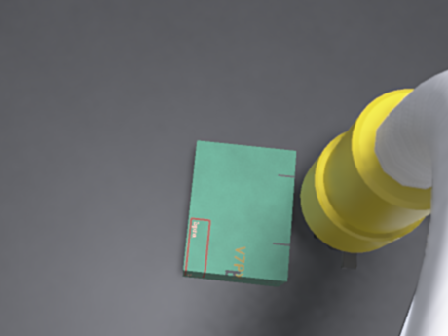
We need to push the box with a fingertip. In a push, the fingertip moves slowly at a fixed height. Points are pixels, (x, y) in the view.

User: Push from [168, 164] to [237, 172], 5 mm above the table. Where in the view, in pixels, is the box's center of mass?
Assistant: [238, 215]

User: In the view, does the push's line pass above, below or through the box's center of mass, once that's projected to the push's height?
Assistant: Above it

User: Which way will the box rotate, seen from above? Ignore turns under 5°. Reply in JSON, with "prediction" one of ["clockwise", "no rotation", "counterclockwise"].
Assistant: {"prediction": "clockwise"}
